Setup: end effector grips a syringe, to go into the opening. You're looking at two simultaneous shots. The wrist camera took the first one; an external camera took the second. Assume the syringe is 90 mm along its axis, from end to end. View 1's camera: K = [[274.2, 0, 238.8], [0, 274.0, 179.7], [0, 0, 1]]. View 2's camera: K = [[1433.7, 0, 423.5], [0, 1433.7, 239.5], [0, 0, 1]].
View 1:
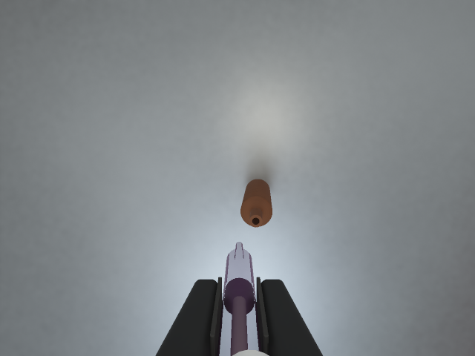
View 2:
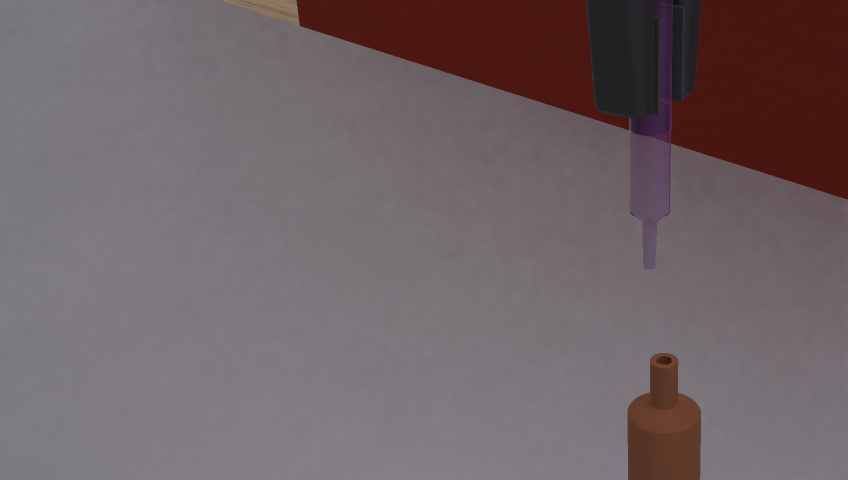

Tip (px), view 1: [239, 244]
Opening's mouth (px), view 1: [255, 221]
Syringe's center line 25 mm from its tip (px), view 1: [239, 271]
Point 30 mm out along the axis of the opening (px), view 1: [254, 243]
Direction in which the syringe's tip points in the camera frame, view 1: [0.00, -0.17, 0.99]
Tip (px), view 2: [649, 266]
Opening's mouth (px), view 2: [664, 360]
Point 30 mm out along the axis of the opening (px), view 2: [664, 264]
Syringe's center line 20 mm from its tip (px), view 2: [649, 195]
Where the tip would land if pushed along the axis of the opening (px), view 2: [649, 371]
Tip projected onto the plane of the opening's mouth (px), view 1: [243, 220]

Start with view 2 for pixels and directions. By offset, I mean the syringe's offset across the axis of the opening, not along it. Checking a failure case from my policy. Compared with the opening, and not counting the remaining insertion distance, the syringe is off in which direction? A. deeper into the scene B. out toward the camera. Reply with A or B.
B

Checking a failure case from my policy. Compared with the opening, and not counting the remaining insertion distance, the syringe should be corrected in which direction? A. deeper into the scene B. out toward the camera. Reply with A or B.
A

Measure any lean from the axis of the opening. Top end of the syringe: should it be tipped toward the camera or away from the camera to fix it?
toward

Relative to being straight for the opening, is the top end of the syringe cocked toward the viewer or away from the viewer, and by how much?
Away from the viewer, 5°

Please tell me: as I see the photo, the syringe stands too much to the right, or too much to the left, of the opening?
Too much to the left

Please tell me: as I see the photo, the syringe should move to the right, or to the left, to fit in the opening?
To the right

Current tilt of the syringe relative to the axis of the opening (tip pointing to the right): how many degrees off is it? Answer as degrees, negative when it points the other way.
-1

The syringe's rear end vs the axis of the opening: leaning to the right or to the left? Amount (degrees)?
Right, 1°

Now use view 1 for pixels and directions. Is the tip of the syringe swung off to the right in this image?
No.

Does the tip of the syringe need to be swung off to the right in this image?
Yes.
